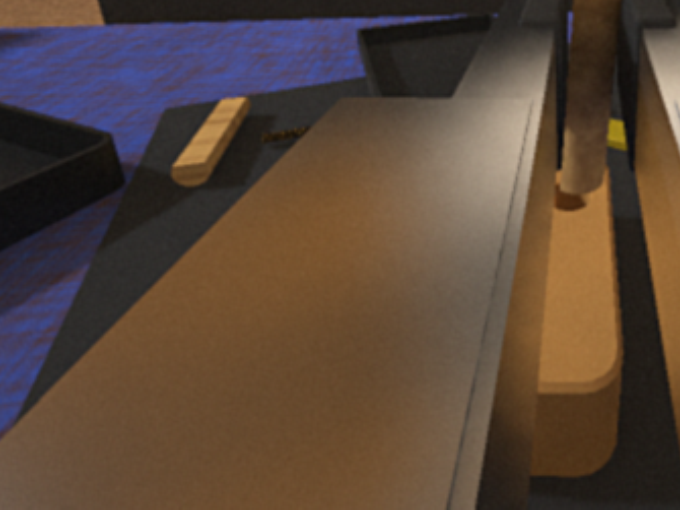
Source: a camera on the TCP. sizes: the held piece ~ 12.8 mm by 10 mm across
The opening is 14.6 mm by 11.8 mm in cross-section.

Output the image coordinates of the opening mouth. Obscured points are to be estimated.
(568,195)
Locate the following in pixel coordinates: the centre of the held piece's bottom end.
(576,176)
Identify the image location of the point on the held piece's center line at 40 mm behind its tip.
(589,12)
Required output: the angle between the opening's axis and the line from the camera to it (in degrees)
52°
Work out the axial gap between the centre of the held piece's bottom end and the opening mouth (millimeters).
34.0 mm
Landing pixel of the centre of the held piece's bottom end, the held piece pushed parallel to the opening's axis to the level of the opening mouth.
(572,290)
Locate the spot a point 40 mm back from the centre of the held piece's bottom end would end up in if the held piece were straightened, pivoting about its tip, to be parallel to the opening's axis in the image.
(582,12)
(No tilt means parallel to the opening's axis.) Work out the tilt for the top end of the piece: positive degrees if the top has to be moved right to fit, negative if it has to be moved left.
-2°
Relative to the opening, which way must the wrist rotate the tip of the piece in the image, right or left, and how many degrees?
Right, 2 degrees
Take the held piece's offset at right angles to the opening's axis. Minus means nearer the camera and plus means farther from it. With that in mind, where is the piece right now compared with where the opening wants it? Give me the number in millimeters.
-37.4 mm
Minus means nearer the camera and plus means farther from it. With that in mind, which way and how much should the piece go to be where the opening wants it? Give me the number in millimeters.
+37.4 mm
